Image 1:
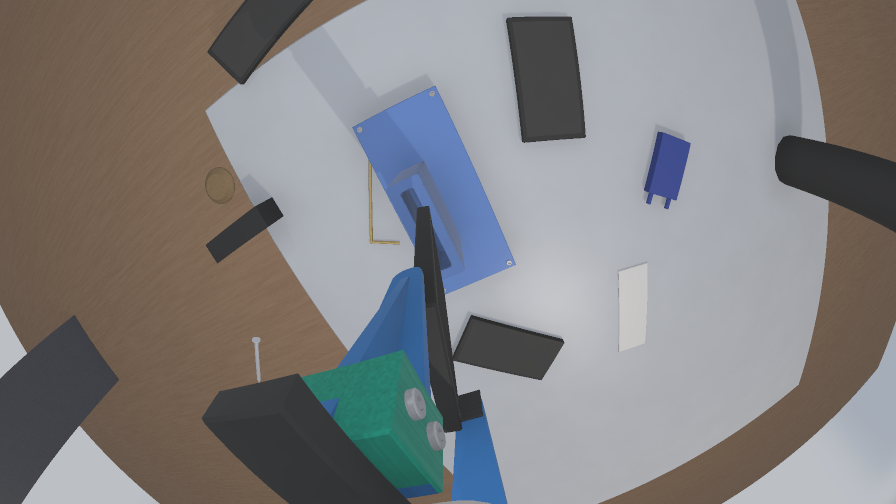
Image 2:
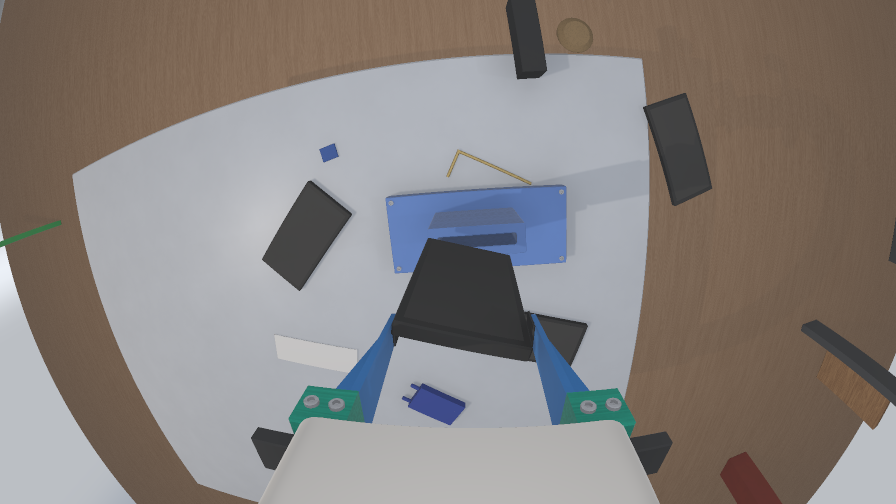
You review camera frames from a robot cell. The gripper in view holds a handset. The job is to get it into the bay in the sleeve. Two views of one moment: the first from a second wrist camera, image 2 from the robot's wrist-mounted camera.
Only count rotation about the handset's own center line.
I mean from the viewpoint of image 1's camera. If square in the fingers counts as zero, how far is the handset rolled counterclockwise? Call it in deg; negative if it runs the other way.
-12
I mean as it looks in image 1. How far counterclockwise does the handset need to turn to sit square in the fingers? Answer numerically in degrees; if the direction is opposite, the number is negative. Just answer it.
12
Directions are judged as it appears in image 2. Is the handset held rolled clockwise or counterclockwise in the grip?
Clockwise
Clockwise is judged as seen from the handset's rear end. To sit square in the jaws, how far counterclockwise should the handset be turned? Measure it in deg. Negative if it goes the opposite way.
12
